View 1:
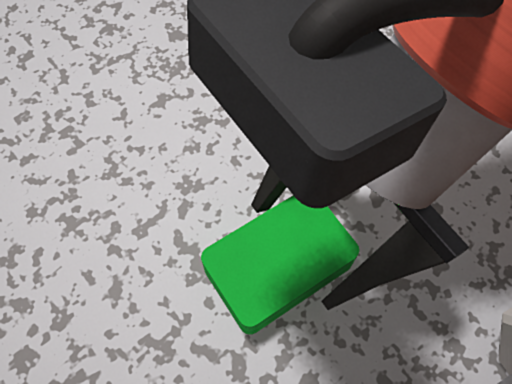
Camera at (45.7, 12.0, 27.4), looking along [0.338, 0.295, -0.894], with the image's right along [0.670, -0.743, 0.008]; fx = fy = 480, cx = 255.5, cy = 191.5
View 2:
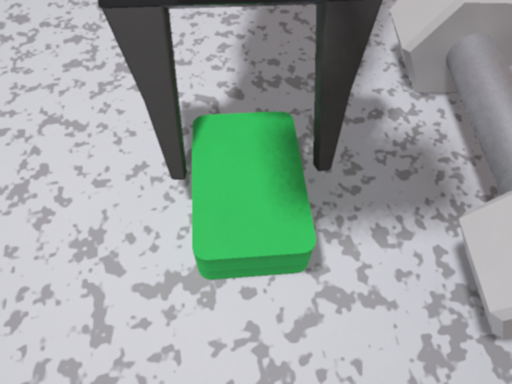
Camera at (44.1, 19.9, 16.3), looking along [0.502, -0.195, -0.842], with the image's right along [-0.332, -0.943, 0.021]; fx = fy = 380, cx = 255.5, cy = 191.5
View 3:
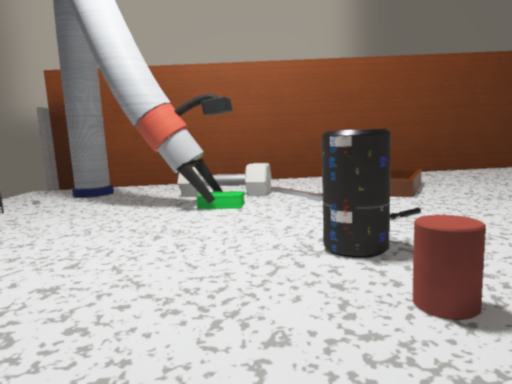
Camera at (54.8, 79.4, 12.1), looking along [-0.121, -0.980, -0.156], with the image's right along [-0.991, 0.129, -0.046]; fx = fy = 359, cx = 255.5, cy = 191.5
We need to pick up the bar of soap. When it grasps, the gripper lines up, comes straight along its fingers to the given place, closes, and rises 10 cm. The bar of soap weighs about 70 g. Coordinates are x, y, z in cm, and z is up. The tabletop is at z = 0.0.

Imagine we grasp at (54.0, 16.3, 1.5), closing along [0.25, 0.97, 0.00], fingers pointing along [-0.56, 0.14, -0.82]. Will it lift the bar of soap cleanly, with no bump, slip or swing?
Yes.
